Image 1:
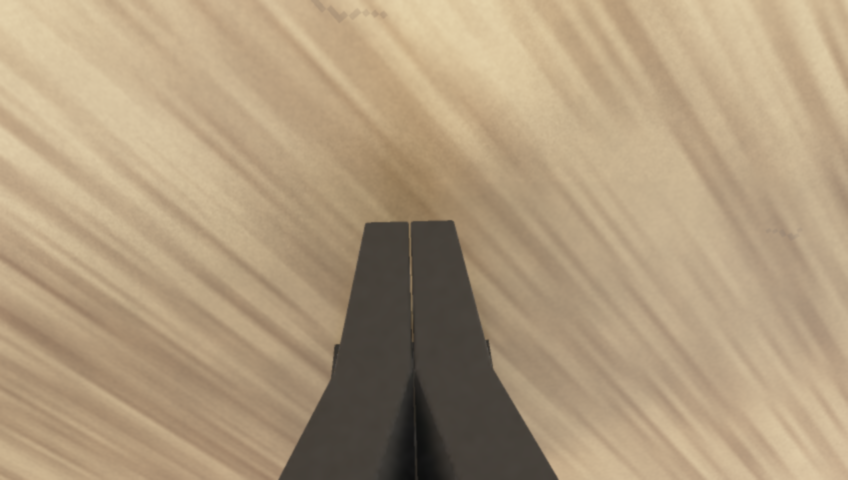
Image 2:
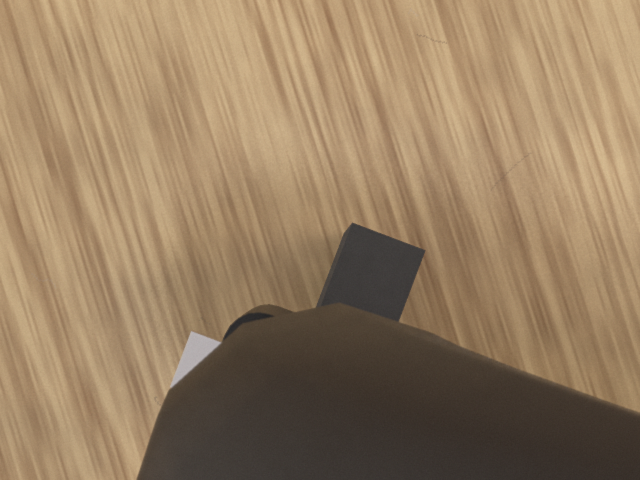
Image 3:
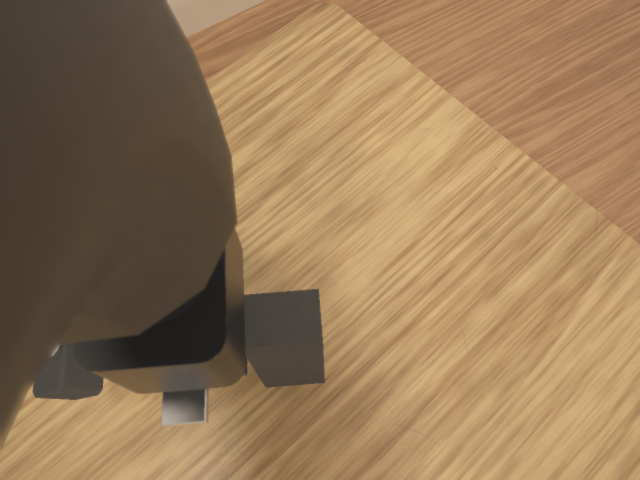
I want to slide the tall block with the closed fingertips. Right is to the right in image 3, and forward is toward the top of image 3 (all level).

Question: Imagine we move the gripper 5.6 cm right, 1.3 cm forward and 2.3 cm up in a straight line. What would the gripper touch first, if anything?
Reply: The tall block
